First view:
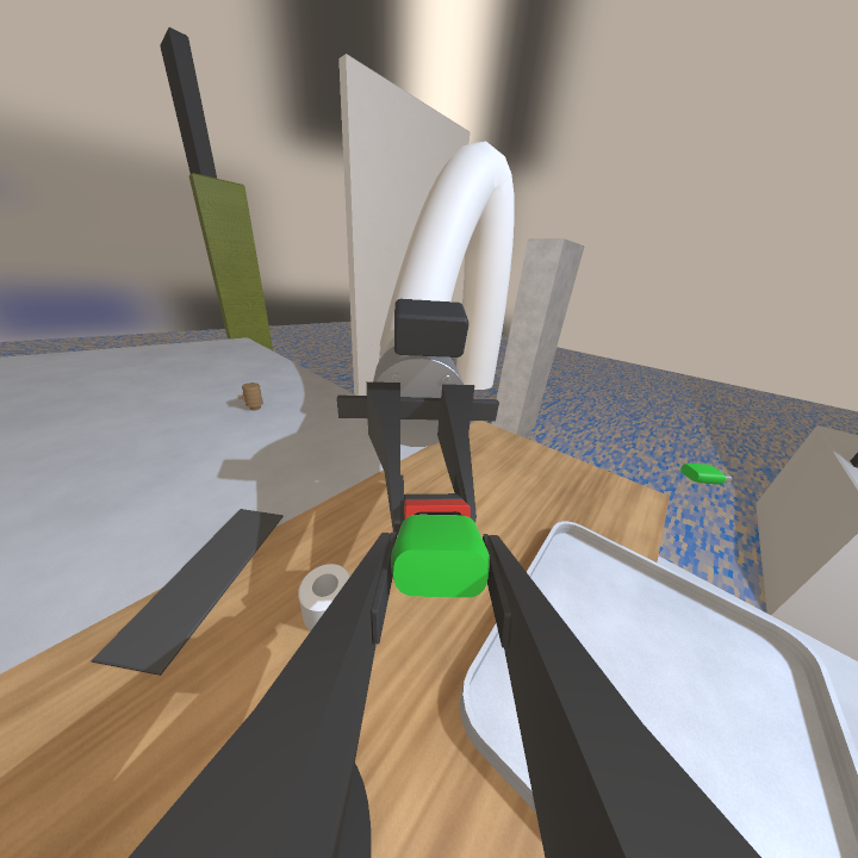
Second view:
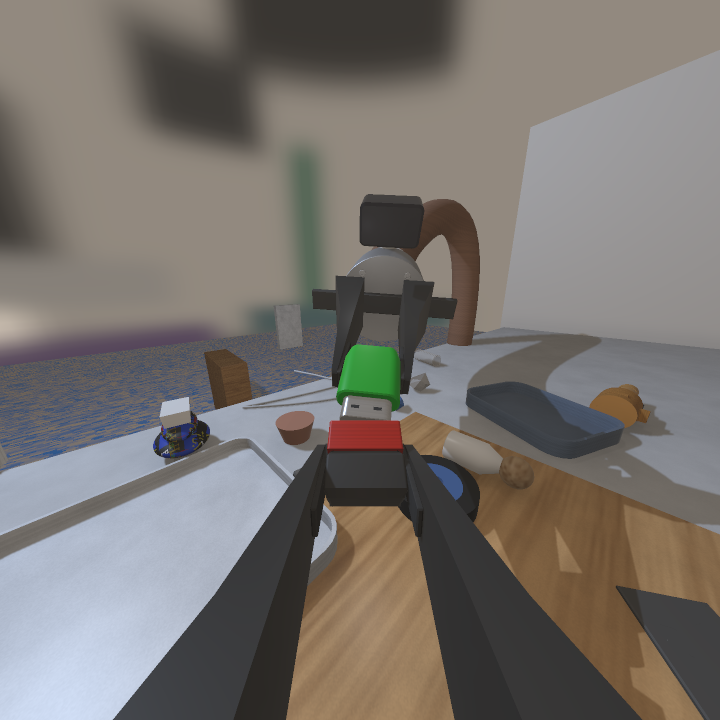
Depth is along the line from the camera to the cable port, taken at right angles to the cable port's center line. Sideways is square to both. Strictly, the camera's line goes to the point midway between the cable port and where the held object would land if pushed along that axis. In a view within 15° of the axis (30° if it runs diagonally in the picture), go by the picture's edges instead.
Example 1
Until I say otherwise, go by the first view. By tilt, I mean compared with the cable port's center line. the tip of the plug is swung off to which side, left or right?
right
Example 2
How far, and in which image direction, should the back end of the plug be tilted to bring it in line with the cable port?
6.8° to the right
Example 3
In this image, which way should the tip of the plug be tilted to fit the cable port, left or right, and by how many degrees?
Left, 6.8 degrees
